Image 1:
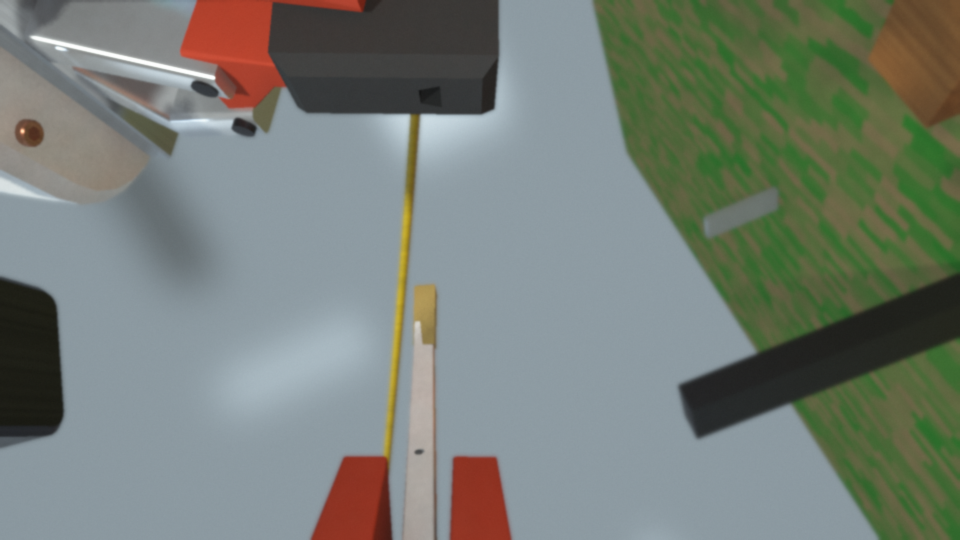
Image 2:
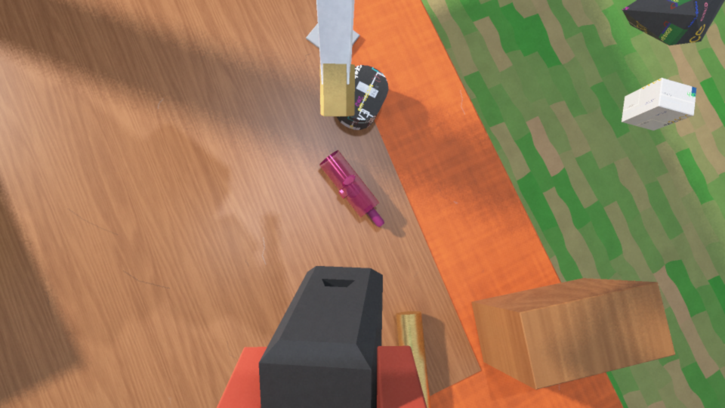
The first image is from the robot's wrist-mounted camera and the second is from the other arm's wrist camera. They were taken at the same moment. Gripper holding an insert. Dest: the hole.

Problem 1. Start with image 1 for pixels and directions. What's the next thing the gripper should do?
It's lined up and straight, so guide it straight in.
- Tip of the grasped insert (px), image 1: [425, 288]
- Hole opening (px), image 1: [430, 97]
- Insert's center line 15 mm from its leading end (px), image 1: [423, 402]
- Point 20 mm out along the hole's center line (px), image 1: [427, 228]
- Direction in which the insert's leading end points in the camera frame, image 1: [0.00, -0.97, 0.24]
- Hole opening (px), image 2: [337, 283]
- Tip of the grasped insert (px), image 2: [336, 115]
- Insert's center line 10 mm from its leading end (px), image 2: [335, 49]
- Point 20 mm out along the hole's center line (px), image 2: [336, 168]
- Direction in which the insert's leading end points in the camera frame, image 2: [-0.01, 0.97, 0.24]
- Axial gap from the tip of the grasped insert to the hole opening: 28 mm
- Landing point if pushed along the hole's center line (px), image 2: [337, 283]
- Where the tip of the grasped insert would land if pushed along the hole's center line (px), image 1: [430, 97]
